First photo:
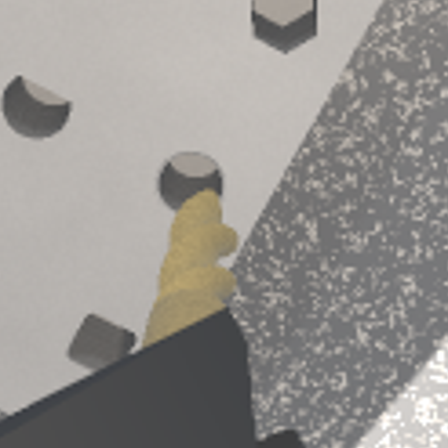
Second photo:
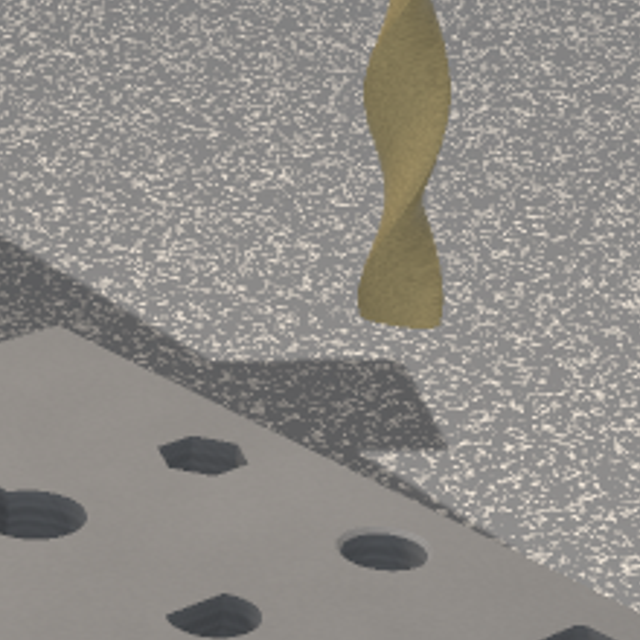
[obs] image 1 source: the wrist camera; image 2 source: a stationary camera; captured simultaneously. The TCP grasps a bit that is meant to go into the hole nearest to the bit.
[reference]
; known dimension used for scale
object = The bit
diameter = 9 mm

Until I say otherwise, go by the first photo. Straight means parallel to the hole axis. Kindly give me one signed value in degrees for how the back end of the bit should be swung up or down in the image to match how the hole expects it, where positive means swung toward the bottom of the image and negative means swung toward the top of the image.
+3°
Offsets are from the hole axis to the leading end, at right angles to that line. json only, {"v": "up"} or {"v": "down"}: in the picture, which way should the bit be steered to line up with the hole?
{"v": "down"}
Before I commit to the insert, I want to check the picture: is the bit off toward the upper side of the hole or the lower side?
It's off toward the upper side in the picture.
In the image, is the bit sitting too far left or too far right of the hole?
Right
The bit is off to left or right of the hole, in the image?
Right
